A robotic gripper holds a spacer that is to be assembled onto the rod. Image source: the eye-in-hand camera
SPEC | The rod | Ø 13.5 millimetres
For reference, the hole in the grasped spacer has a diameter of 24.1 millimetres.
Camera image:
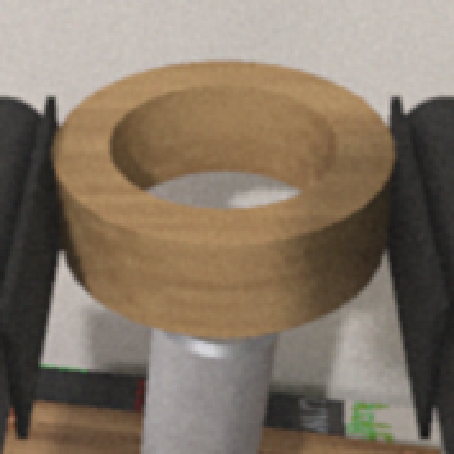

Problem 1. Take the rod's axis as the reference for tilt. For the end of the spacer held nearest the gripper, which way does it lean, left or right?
left
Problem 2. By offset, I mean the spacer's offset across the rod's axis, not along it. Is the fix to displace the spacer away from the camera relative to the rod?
No
